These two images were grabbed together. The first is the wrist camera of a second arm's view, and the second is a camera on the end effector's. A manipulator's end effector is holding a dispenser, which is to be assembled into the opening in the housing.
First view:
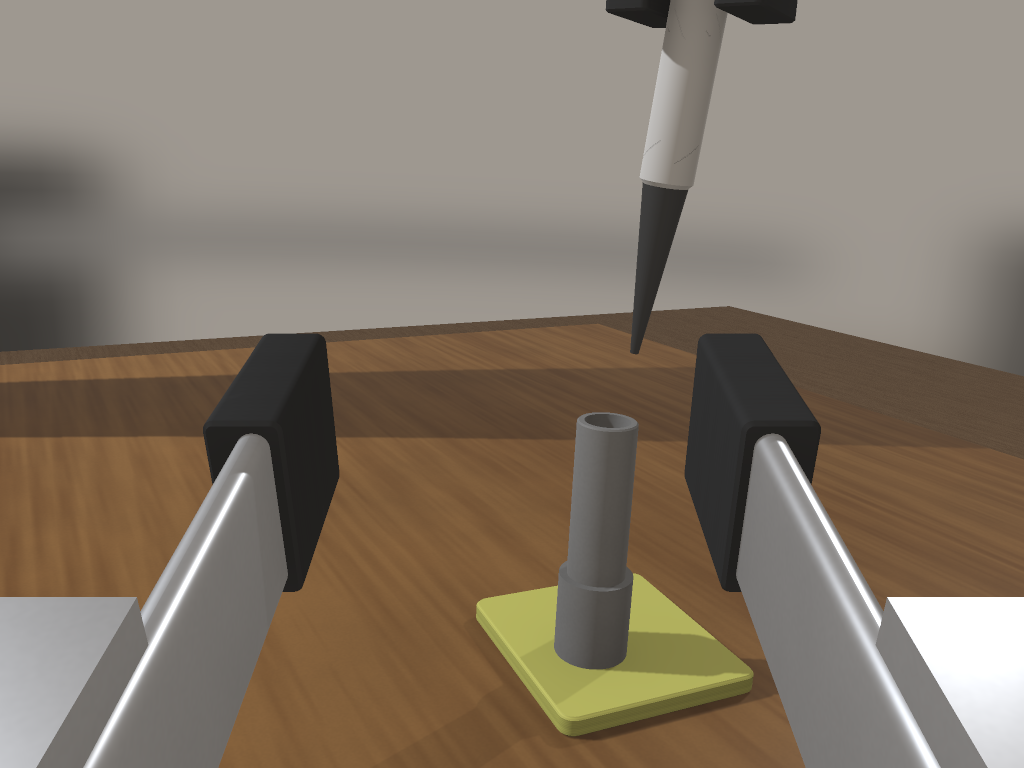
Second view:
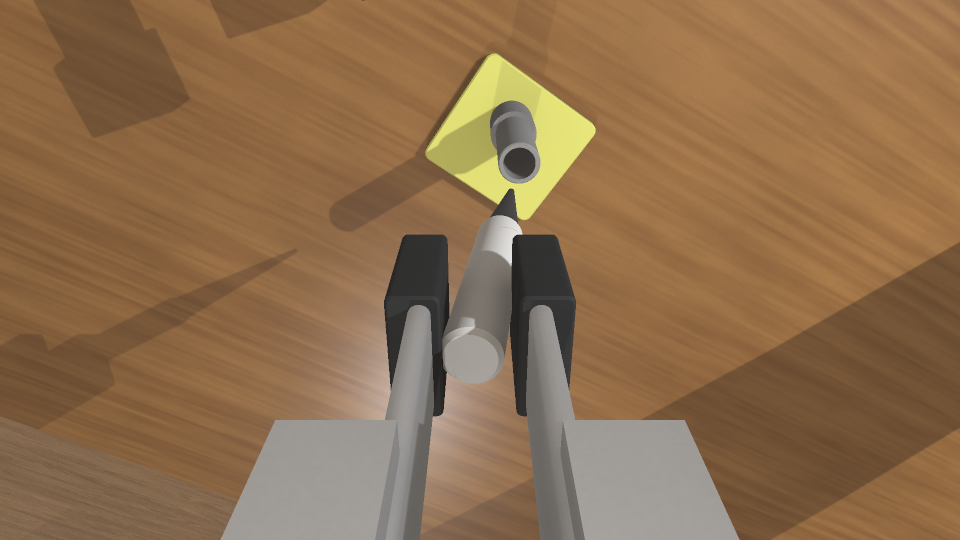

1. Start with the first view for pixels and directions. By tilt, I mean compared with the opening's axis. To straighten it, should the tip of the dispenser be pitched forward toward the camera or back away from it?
The tip should be pitched forward toward the camera.
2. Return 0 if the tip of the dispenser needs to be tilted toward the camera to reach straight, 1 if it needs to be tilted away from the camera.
0
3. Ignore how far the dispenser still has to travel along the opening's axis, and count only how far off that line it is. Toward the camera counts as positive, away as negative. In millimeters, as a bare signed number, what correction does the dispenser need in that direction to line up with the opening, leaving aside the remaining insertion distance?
2.5
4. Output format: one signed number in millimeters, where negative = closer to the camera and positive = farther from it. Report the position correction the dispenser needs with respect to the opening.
-2.5
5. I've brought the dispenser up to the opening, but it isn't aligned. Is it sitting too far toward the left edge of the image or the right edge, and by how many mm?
The right edge, 5.0 mm
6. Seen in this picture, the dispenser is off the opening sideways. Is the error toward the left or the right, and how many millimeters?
Toward the right, 5.0 mm
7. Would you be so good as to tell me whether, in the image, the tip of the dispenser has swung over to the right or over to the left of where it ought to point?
It has swung 5.5° over to the left.
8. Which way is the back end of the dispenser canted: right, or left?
It's canted right.
